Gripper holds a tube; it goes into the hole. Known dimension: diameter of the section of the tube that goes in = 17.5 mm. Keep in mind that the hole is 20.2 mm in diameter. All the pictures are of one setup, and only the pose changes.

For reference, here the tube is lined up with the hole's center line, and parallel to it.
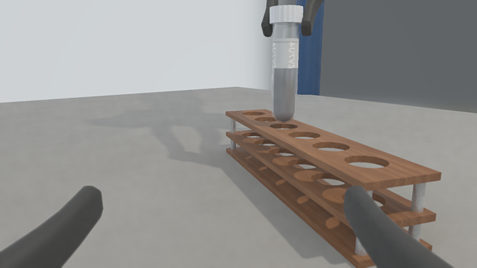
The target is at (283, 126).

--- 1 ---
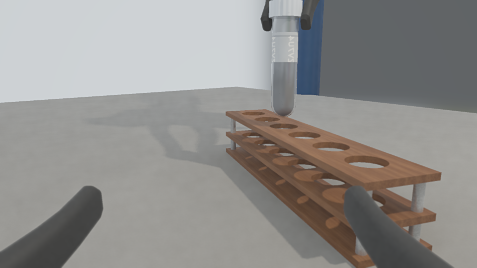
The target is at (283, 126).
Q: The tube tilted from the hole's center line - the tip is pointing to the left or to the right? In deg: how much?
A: 0.0°
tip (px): (283, 116)
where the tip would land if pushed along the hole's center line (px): (282, 125)

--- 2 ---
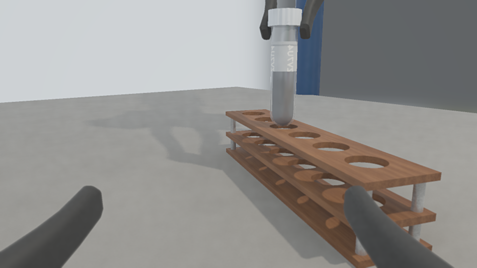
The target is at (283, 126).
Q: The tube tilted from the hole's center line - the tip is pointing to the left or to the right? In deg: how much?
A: 0.0°
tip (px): (282, 126)
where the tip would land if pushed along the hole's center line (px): (282, 126)

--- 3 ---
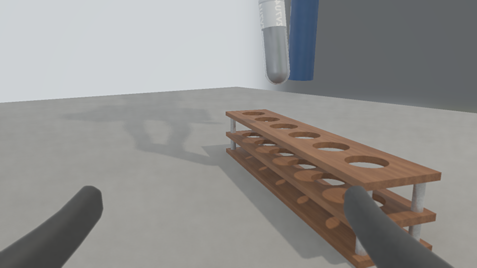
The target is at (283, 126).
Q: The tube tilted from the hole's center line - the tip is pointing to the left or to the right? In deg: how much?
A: right, 6.0°
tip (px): (278, 84)
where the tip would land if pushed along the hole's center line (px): (277, 125)

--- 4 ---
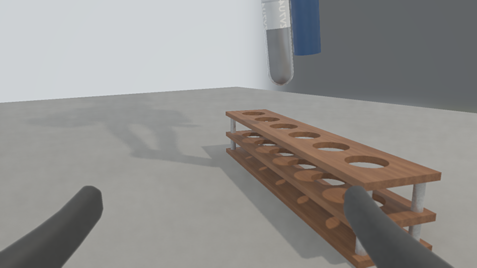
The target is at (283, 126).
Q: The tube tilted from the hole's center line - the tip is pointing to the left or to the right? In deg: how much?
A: right, 5.8°
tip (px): (281, 85)
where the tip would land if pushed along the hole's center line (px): (280, 125)

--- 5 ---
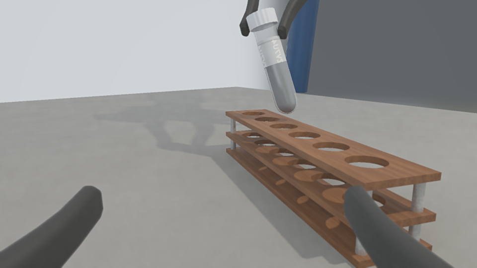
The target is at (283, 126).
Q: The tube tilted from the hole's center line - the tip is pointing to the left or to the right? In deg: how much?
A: right, 17.7°
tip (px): (289, 113)
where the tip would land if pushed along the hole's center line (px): (289, 121)

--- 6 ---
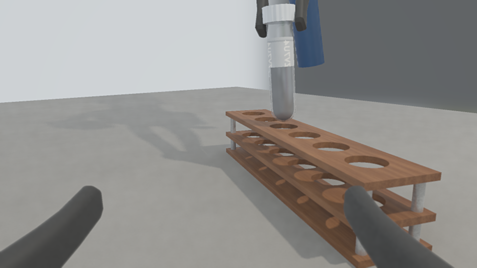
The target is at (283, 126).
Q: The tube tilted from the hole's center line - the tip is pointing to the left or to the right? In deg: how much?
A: right, 3.9°
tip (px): (283, 121)
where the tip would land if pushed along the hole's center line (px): (283, 126)

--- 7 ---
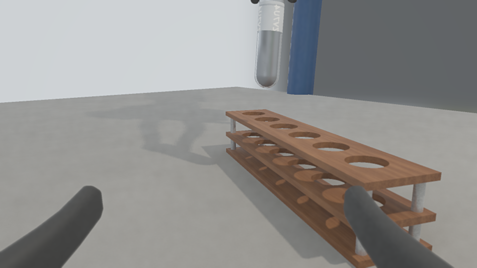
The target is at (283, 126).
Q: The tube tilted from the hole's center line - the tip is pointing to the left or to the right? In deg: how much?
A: left, 3.3°
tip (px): (265, 87)
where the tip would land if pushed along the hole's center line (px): (265, 124)
